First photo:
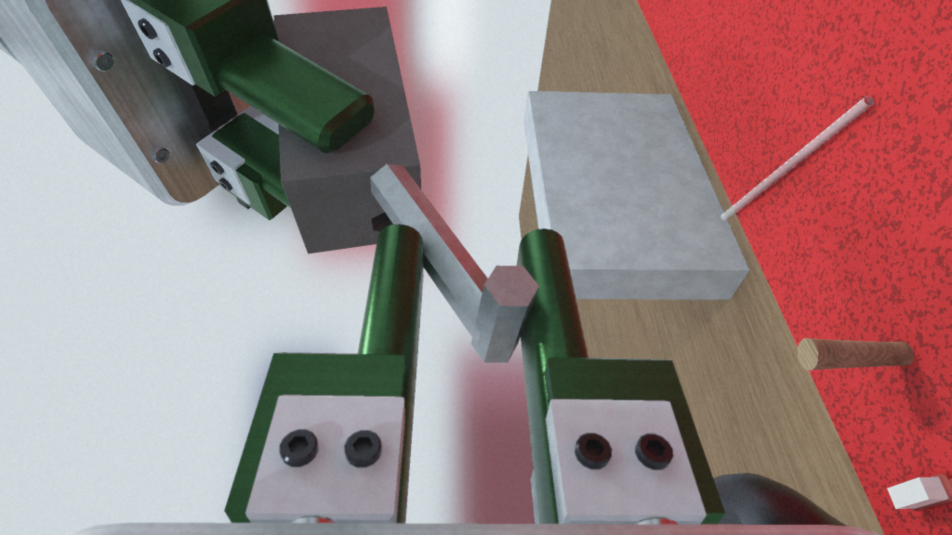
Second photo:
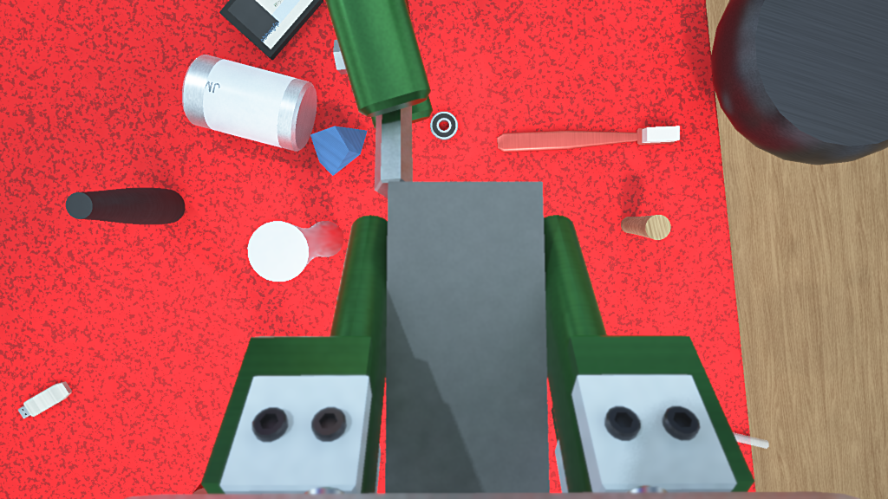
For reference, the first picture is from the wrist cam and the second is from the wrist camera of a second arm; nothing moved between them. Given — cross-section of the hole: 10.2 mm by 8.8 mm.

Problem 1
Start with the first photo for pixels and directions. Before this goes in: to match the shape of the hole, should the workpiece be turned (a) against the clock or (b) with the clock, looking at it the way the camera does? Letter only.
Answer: a

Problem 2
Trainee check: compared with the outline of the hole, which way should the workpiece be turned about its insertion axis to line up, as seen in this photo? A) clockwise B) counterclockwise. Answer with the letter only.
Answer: B

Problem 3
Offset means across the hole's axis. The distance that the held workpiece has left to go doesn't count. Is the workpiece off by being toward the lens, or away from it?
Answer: Toward the lens, 21.7 mm.

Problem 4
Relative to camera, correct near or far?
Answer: Far

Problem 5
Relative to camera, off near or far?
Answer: Near

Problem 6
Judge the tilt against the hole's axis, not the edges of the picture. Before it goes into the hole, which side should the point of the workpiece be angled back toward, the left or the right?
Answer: It should be angled back toward the right.

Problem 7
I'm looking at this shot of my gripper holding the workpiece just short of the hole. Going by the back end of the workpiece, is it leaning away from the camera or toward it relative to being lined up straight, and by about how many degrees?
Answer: Toward the camera, 2°

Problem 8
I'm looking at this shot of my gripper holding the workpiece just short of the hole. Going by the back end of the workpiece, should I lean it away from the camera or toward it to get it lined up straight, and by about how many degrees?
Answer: Away from the camera, 2°

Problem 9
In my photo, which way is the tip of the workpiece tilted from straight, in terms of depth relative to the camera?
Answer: Away from the camera
